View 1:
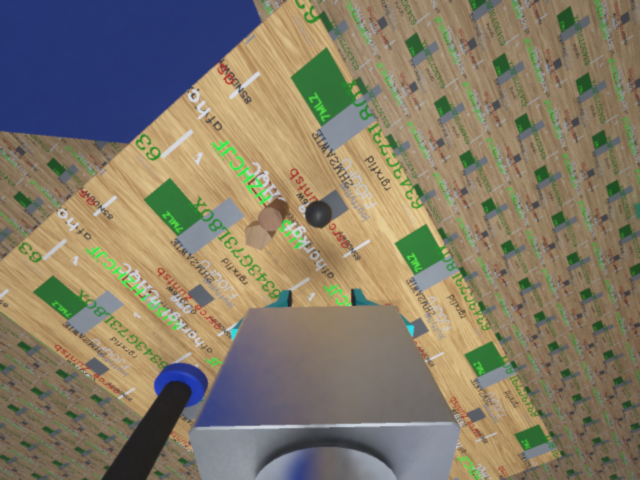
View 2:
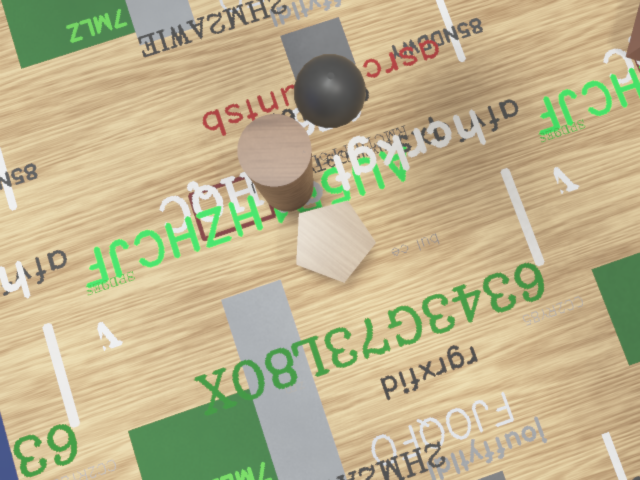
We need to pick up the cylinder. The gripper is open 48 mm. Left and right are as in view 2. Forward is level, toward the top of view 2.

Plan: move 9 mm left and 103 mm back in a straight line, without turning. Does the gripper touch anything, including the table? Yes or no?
No
